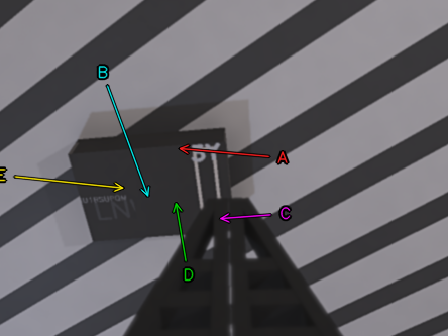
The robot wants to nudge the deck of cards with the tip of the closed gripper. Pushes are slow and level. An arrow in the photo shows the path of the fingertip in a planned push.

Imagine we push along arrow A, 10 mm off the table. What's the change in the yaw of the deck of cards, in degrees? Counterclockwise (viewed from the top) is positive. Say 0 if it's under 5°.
22
